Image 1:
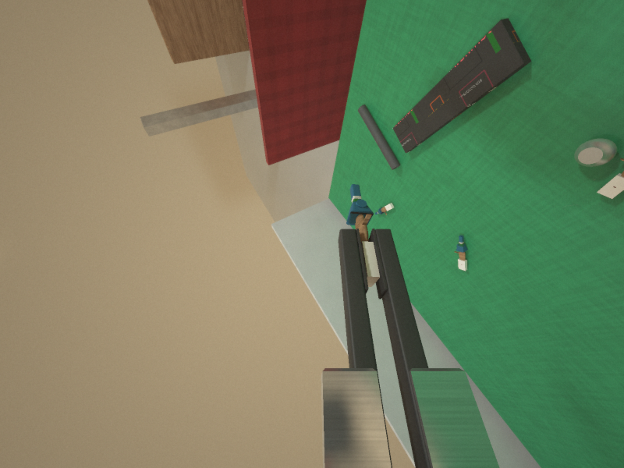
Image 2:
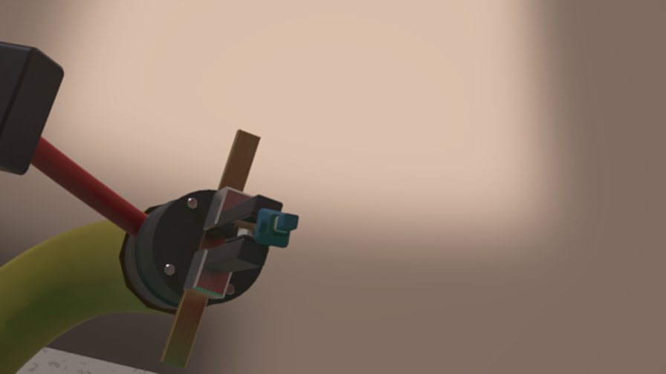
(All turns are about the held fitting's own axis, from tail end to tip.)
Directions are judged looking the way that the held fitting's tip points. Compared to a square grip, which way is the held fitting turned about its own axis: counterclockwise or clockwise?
clockwise

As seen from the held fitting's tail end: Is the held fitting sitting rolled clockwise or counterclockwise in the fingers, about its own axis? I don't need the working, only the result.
clockwise

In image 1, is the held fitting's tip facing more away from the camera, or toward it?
away

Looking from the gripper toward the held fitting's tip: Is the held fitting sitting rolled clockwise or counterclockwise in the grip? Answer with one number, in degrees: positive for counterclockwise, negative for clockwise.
-7.5
